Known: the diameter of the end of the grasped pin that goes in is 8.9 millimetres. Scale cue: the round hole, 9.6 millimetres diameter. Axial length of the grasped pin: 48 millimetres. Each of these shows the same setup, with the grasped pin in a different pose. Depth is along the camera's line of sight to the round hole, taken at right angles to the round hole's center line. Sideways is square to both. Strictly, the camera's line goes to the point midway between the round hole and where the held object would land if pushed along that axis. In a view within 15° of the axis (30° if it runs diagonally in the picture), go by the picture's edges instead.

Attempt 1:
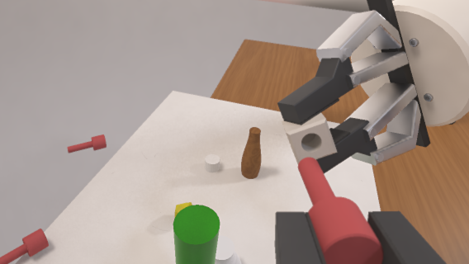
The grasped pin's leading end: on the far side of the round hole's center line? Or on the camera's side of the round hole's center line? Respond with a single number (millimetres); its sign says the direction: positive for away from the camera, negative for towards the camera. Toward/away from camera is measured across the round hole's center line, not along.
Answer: +2.5

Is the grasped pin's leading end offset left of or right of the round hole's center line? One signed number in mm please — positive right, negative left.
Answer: -6.1

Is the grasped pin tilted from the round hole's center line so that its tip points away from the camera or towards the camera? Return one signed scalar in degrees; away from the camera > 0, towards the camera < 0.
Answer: -7

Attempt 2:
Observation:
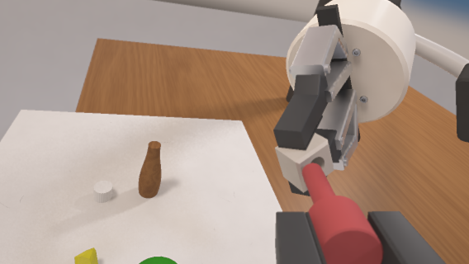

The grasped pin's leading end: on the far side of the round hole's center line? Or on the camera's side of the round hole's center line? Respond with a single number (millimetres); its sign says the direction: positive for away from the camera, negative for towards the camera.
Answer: -4.0

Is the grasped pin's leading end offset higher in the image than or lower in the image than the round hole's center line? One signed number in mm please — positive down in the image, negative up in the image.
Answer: +3.0

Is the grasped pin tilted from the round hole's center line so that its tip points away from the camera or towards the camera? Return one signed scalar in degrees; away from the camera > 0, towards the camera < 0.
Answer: +24

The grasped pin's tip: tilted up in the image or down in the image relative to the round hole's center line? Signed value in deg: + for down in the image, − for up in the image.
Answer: -17

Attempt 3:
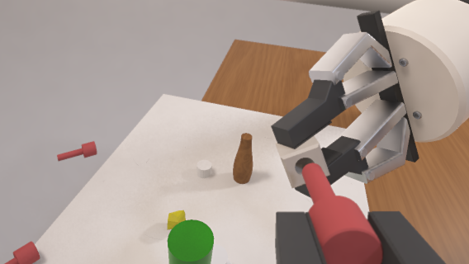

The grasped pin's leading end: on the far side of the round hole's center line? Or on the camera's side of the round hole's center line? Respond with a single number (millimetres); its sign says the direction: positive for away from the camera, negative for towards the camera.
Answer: -3.5

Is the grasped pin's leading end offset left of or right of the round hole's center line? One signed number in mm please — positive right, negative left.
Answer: +1.7

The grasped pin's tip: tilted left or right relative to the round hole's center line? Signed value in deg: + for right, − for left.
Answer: +2

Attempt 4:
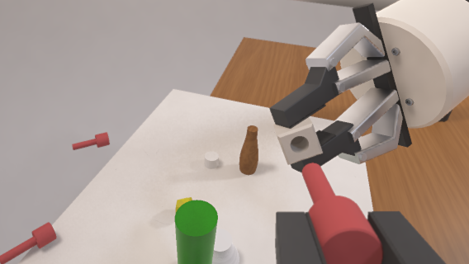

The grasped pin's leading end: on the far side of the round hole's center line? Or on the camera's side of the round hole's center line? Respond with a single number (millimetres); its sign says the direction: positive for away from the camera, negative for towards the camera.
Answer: 0.0

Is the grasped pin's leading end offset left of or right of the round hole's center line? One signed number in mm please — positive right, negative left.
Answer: 0.0

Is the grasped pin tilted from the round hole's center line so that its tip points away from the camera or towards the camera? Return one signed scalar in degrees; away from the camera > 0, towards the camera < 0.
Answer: 0

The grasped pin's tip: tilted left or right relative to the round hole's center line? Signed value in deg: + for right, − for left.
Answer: 0

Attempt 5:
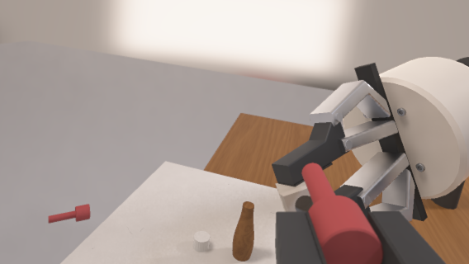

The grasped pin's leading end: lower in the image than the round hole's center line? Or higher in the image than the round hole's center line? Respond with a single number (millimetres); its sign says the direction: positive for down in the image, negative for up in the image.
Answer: -18.1

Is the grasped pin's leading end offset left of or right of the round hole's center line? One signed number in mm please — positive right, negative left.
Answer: +0.9

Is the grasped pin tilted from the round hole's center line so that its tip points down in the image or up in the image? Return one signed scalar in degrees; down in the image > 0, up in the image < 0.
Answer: -14

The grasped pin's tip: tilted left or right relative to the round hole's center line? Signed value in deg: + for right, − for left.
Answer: 0

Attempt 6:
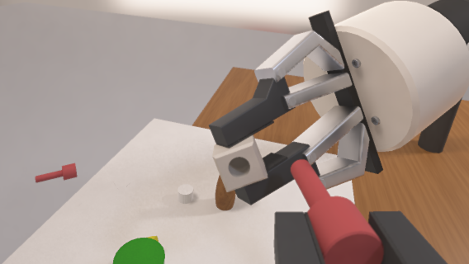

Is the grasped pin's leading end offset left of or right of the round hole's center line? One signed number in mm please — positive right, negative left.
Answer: +25.4

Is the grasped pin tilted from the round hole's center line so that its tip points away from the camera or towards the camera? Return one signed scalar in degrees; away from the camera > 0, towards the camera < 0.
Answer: -11

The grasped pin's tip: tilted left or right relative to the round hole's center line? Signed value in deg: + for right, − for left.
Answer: -5

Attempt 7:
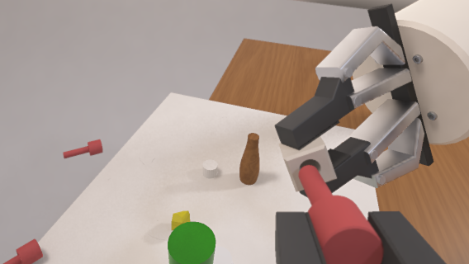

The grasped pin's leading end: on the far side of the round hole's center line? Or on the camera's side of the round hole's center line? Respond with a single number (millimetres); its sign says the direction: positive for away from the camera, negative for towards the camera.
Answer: +0.4

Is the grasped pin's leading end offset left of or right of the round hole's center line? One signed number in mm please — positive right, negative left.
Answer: -1.6

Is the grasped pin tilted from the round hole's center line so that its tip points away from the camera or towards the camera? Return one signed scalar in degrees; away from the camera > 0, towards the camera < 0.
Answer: +1

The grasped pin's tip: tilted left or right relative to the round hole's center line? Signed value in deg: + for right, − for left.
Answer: -3

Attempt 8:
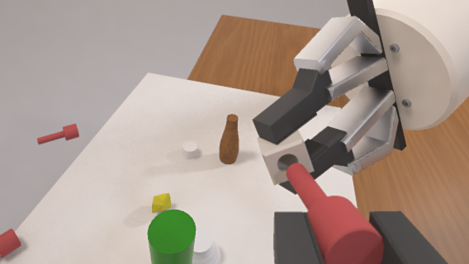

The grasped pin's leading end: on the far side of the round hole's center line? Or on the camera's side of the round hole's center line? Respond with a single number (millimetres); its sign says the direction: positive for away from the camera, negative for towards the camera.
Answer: +2.6

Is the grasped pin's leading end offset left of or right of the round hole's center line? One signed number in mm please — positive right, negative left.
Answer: +1.6

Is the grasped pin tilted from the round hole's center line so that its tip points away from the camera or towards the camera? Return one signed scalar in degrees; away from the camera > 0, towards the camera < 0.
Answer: +1

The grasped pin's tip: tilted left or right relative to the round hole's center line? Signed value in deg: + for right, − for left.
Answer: -8
